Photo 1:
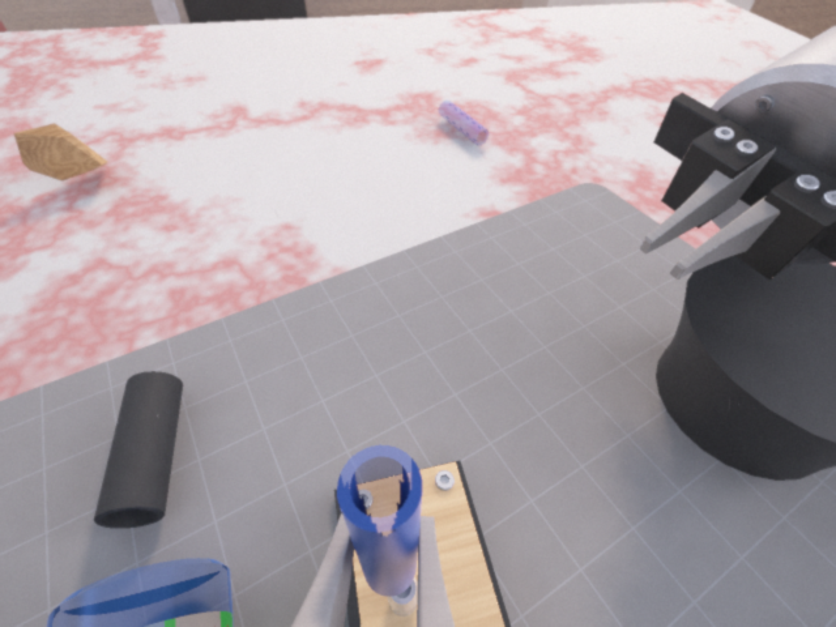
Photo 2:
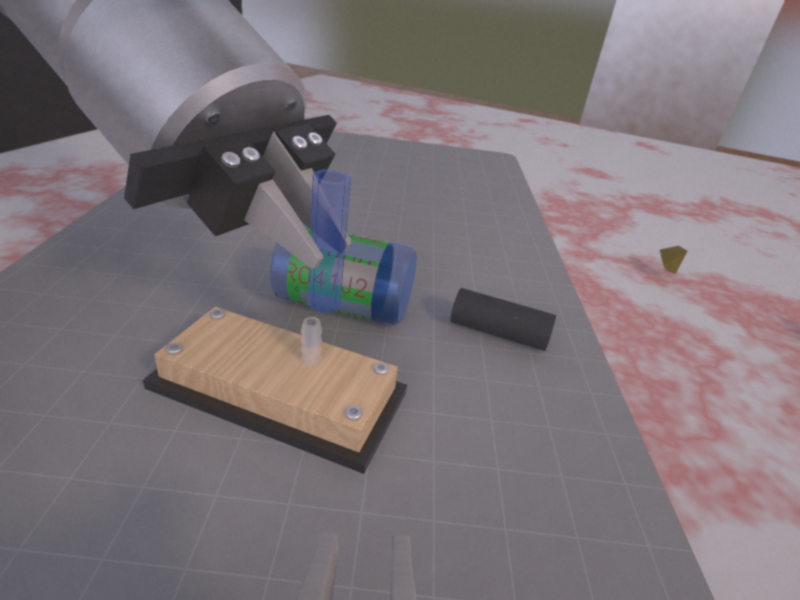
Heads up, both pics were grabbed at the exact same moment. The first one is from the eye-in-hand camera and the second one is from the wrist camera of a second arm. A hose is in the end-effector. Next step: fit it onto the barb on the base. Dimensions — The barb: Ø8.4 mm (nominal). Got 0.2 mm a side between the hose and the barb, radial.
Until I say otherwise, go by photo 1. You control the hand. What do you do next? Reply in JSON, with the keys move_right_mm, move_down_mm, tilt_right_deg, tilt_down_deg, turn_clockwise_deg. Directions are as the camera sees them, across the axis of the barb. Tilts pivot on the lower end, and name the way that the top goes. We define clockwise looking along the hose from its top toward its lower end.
{"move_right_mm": 3.0, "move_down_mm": 3.5, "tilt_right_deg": 0, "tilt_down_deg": 2, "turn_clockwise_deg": 0}
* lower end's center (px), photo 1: (389, 565)
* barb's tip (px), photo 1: (402, 588)
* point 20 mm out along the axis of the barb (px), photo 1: (402, 574)
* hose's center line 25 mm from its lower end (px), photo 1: (386, 535)
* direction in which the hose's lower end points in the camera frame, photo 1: [-0.02, 0.67, 0.74]
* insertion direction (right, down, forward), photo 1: [-0.02, 0.64, 0.77]
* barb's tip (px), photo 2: (311, 321)
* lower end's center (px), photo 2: (324, 303)
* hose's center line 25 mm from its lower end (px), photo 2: (327, 247)
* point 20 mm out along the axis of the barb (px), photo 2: (312, 278)
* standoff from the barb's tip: 0.0088 m
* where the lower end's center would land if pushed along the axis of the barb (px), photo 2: (323, 321)
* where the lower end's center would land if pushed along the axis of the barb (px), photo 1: (390, 571)
